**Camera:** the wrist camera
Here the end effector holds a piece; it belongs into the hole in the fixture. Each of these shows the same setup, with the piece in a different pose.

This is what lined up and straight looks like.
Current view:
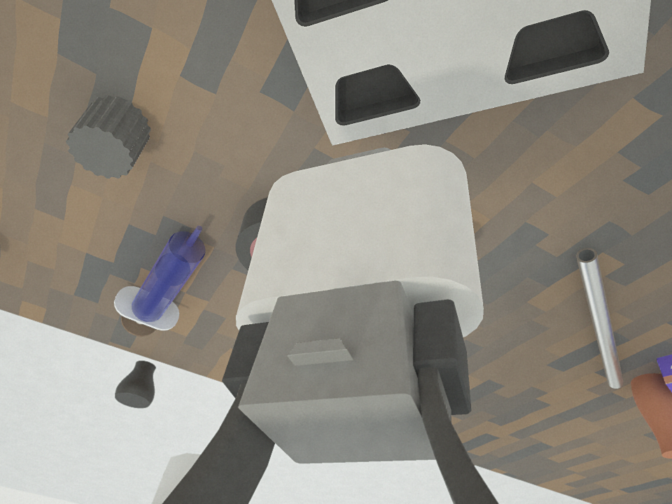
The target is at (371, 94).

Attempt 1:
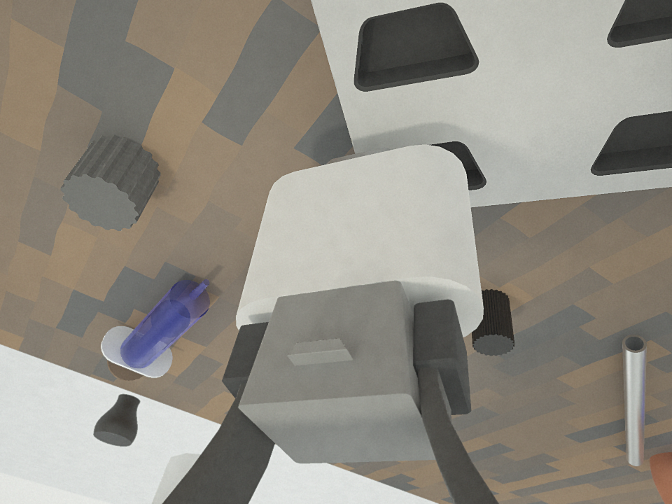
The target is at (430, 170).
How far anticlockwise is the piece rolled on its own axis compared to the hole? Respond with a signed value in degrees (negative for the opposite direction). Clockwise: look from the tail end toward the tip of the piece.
4
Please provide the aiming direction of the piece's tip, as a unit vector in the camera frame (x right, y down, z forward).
[0.09, -0.74, 0.66]

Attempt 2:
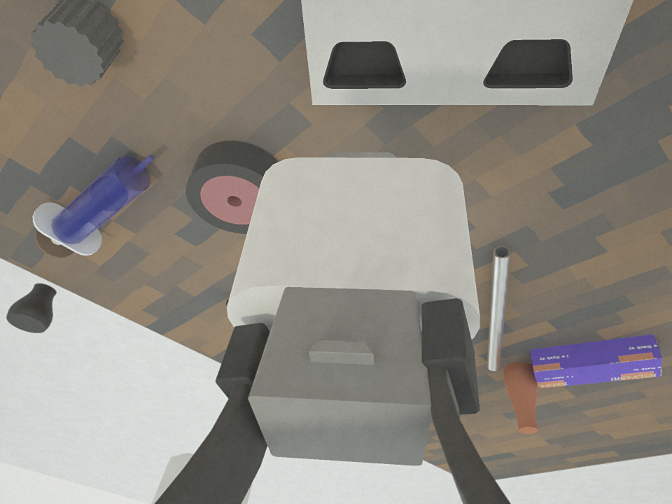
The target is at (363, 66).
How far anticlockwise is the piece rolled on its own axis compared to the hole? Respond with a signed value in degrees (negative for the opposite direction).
0
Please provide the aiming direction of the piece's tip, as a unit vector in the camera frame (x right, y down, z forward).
[0.08, -0.75, 0.66]

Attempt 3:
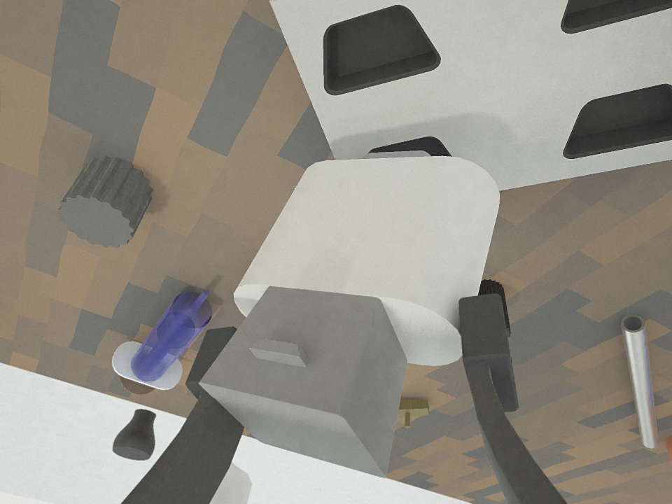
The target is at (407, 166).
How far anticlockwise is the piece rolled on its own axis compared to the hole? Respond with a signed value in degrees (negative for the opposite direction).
0
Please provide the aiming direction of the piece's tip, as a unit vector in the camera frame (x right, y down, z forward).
[0.35, -0.75, 0.56]
